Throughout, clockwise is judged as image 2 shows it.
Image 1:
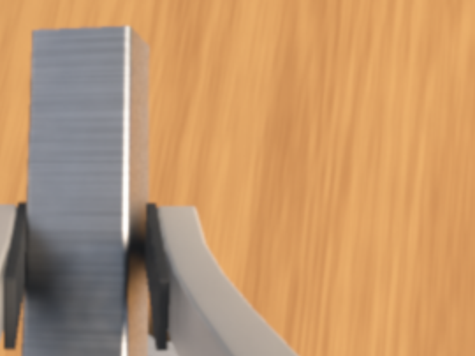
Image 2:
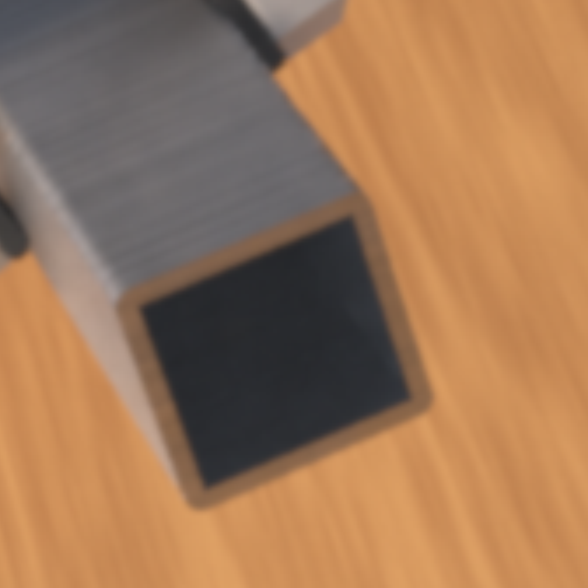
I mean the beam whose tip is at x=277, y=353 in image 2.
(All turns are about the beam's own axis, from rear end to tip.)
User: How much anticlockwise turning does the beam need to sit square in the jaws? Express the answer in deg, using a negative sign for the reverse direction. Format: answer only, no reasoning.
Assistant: +15

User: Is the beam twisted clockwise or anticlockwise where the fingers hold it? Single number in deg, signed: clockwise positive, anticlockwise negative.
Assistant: +15
